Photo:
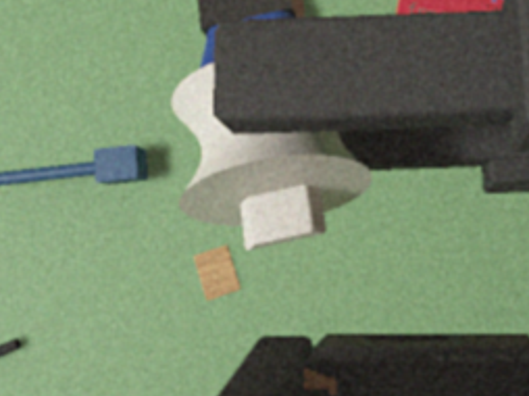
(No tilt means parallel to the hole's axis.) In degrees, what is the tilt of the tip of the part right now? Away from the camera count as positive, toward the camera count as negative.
-19°
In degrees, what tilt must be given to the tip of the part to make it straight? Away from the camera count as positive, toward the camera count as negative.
+19°
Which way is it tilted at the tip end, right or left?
right
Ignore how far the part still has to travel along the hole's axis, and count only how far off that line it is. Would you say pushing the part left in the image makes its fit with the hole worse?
Yes
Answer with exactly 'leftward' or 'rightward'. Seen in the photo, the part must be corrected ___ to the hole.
rightward
